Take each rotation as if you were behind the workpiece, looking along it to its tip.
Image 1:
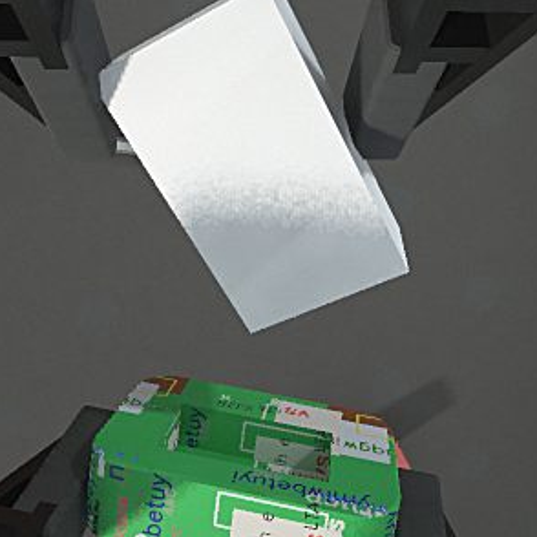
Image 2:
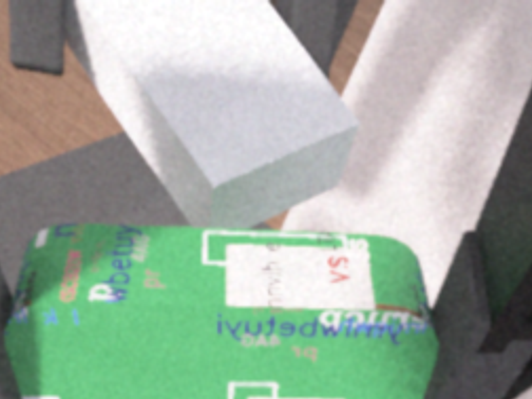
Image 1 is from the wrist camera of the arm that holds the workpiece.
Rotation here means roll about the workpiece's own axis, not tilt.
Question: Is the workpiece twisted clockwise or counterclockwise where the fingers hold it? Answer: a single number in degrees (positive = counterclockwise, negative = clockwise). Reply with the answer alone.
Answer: -9
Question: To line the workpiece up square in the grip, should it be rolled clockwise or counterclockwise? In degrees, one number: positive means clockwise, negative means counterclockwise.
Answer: -9
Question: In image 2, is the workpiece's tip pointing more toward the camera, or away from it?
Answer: Toward
